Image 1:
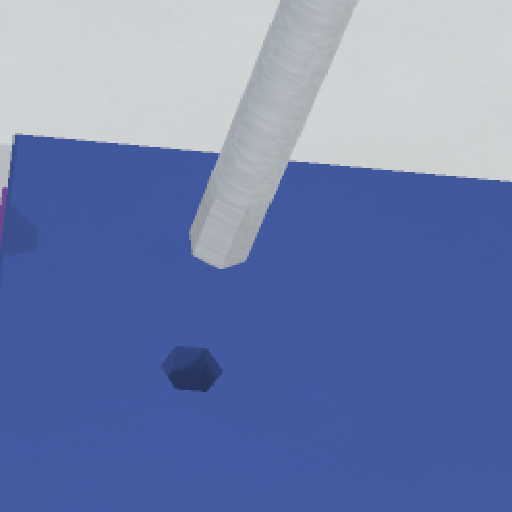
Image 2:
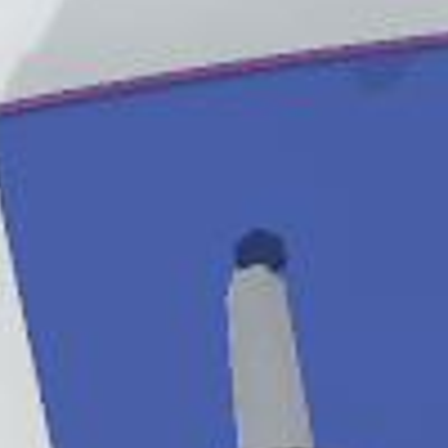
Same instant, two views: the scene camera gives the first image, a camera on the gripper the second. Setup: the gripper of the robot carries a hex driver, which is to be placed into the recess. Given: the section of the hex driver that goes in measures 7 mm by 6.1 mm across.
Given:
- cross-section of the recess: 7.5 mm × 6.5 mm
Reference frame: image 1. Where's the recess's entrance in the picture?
[191, 368]
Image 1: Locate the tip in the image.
[215, 249]
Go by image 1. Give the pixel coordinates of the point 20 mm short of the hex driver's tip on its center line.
[271, 115]
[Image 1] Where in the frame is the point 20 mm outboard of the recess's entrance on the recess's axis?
[213, 255]
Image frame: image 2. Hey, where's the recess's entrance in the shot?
[260, 255]
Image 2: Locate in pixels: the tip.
[254, 289]
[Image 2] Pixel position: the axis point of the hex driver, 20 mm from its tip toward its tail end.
[263, 353]
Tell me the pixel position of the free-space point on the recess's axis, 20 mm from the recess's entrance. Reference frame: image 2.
[255, 285]
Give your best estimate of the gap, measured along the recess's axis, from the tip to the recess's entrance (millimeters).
21.2
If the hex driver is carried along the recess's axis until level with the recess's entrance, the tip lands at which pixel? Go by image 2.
[259, 256]
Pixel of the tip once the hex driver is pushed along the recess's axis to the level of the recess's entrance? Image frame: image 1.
[192, 369]
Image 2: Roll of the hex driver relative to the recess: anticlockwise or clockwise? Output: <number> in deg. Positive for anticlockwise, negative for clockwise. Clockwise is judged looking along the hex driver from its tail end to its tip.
-23.4
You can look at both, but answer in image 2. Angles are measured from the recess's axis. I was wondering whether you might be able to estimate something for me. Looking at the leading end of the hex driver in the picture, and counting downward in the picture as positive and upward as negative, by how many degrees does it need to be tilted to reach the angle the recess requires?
+8.4°
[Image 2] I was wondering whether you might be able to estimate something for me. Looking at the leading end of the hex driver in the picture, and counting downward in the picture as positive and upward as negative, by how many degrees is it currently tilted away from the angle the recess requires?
-8.4°
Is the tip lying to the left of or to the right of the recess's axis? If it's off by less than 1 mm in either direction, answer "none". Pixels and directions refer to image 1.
none
